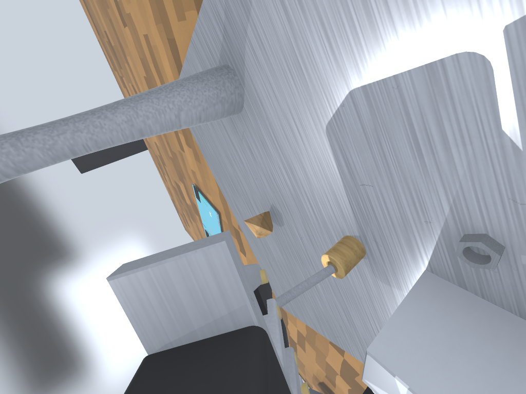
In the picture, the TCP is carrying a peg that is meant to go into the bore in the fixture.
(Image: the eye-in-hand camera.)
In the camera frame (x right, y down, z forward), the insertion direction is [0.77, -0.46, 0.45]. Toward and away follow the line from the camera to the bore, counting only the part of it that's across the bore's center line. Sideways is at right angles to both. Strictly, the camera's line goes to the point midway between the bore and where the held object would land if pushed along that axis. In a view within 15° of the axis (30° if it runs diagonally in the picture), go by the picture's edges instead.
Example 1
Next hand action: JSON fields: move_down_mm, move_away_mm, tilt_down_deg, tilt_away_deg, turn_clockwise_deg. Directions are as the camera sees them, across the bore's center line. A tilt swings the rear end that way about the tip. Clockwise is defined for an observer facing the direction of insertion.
{"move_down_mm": -0.6, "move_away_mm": 0.7, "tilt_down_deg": 9, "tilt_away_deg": -3, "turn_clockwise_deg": 0}
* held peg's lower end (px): x=332, y=268
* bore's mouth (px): x=332, y=267
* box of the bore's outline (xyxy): [327, 261, 337, 272]
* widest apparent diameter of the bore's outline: 13 px
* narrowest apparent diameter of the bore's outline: 6 px
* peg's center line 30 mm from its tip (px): x=281, y=300
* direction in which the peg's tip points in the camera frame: [0.86, -0.37, 0.34]
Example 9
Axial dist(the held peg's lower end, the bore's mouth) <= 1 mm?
yes
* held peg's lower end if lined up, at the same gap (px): x=331, y=267
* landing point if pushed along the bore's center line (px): x=333, y=267
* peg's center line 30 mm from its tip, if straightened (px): x=289, y=309
